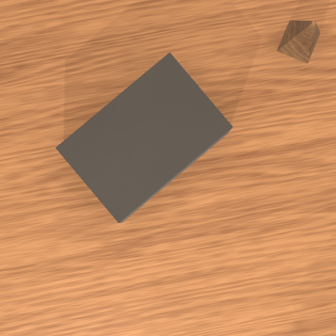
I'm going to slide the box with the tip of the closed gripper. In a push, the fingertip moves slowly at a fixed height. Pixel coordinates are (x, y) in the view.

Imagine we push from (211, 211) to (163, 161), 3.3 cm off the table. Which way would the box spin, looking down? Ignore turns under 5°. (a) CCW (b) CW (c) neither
c
